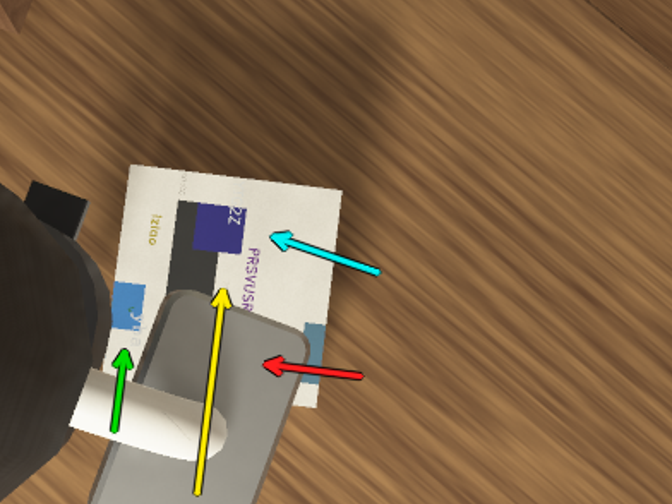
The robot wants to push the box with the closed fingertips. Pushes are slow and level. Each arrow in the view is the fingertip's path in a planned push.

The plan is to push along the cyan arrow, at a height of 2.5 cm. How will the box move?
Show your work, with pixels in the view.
The push goes from [377, 272] to [274, 237].
In the view, it goes mostly left.
The center of mass is at [224, 290].
The push's line passes above the center of mass.
Pushing left, above the center of mass, turns it counterclockwise.
Answer: It slides, and turns counterclockwise by about 20° (seen from above).
